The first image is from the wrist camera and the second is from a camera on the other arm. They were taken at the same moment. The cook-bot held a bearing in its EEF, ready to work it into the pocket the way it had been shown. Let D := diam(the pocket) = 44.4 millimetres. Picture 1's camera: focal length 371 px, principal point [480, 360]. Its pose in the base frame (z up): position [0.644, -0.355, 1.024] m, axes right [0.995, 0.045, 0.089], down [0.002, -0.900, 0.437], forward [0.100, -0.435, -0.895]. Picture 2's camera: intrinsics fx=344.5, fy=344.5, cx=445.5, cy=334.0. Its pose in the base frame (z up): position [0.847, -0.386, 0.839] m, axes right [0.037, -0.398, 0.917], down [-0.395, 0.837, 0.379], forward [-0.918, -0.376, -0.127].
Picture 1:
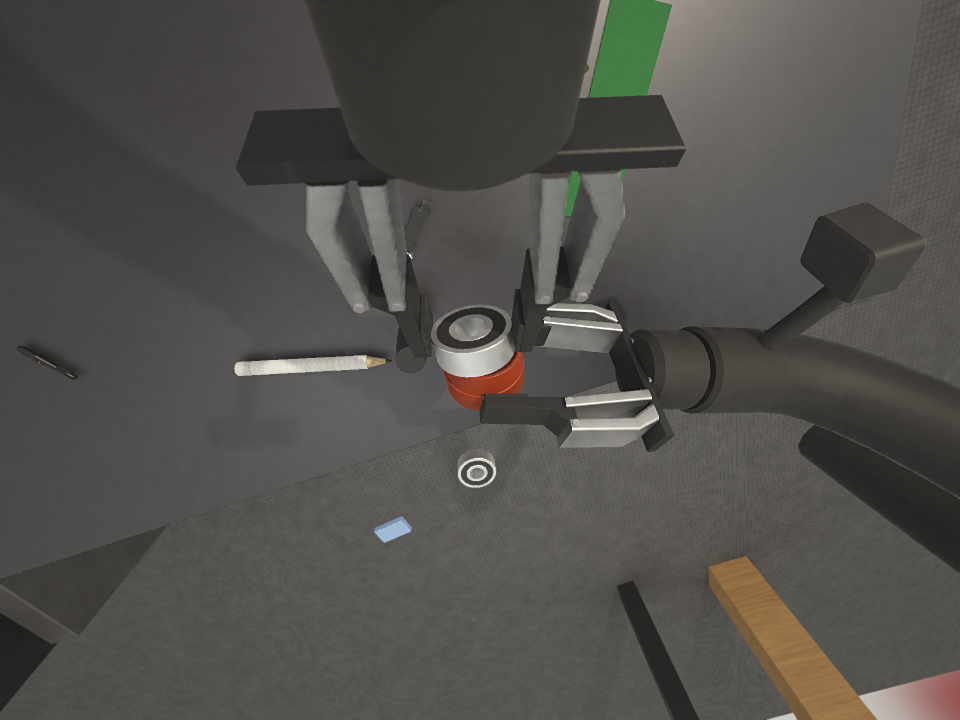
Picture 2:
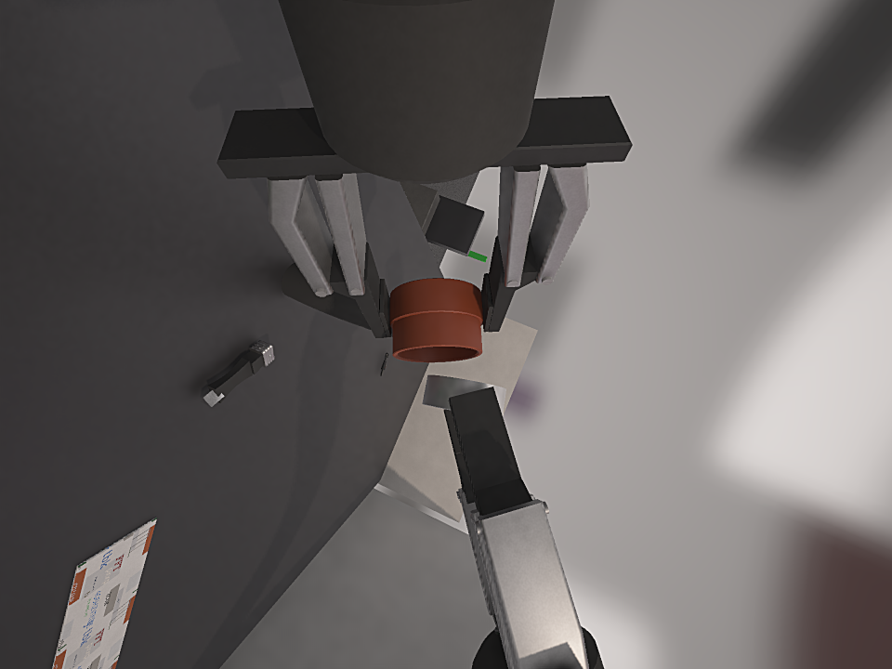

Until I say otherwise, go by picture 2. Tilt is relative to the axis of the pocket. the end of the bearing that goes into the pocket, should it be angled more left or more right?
left
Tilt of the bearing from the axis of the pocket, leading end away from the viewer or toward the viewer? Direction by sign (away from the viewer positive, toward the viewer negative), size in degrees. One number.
-3
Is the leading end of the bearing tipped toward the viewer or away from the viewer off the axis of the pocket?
toward
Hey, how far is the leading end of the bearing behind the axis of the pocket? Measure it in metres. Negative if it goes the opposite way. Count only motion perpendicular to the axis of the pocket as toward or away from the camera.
+0.004
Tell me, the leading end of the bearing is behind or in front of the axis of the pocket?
behind
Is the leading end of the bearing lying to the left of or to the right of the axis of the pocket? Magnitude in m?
right, 0.015 m
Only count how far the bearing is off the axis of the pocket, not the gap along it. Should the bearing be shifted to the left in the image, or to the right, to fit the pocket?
It should be shifted to the left.
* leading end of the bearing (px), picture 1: [475, 350]
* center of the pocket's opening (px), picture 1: [481, 345]
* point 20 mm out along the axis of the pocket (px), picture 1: [478, 323]
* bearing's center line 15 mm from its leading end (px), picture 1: [471, 328]
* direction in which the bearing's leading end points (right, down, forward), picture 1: [0.15, 0.76, 0.64]
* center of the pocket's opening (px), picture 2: [437, 355]
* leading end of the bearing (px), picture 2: [466, 382]
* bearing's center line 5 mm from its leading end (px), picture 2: [465, 391]
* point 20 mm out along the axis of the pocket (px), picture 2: [438, 391]
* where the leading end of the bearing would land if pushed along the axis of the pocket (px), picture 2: [465, 355]
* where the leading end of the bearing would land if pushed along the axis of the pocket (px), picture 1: [477, 366]
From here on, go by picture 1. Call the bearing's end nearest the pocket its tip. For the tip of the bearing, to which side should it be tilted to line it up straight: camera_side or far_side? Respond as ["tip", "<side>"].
["tip", "far_side"]
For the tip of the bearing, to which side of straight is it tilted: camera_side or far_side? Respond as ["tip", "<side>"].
["tip", "camera_side"]
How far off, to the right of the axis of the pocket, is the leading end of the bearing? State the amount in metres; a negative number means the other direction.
-0.004
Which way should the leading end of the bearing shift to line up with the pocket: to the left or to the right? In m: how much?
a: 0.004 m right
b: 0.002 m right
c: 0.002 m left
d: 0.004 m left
a
